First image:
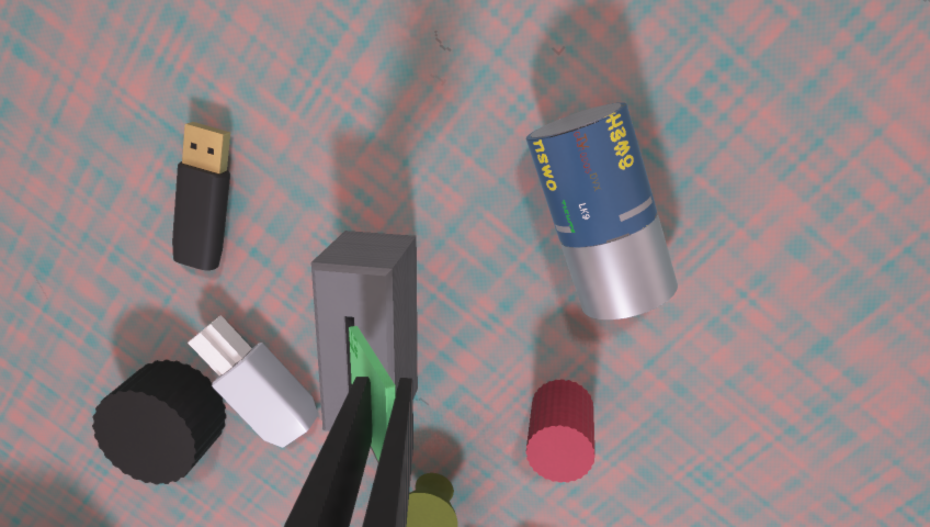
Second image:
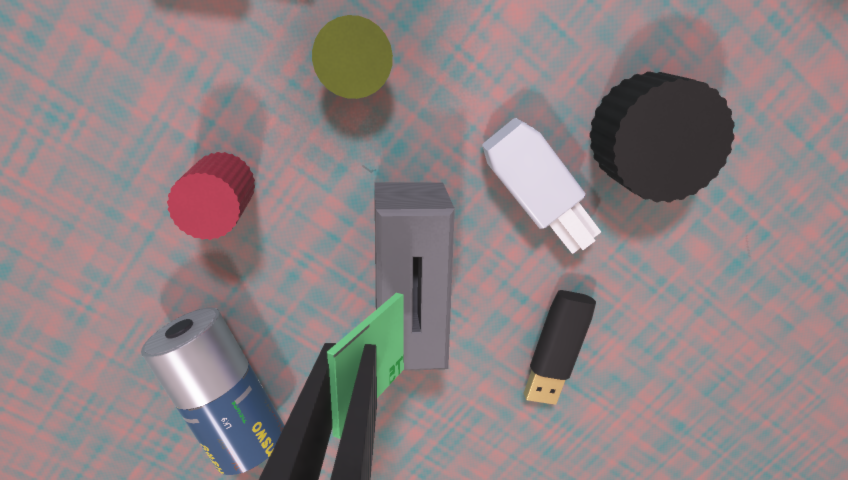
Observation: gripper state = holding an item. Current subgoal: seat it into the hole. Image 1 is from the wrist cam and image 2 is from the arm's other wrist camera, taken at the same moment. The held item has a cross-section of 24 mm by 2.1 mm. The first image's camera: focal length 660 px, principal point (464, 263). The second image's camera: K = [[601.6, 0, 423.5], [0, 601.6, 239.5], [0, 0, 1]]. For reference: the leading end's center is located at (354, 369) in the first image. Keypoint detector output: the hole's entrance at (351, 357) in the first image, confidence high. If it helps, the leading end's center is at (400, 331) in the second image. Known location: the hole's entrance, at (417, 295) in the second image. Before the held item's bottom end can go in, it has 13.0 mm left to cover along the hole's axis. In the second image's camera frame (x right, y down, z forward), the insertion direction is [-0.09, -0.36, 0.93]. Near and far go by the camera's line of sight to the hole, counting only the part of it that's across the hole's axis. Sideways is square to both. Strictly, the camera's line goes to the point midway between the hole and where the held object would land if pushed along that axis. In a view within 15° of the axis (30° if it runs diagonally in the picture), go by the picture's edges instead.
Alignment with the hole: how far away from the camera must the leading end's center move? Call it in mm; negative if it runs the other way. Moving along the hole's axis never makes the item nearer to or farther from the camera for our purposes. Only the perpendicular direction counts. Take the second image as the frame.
-3.5

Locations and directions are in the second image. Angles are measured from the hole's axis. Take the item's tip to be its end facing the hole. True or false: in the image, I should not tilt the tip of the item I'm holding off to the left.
False

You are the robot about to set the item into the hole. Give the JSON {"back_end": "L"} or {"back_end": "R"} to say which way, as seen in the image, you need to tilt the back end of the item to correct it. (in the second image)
{"back_end": "R"}
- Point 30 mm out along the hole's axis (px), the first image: (309, 420)
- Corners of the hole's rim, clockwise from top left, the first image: (344, 316), (353, 317), (357, 396), (348, 395)
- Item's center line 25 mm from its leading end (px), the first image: (382, 420)
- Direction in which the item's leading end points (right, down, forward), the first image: [-0.39, -0.31, 0.87]
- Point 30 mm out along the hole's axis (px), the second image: (426, 350)
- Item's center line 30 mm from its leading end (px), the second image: (338, 392)
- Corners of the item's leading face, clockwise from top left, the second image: (396, 292), (403, 294), (404, 369), (397, 367)
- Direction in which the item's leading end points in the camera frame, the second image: [0.46, -0.35, 0.82]
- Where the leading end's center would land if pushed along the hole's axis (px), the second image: (398, 309)
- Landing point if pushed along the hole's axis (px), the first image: (370, 345)

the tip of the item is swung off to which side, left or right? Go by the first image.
left

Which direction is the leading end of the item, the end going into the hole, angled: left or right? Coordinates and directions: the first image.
left
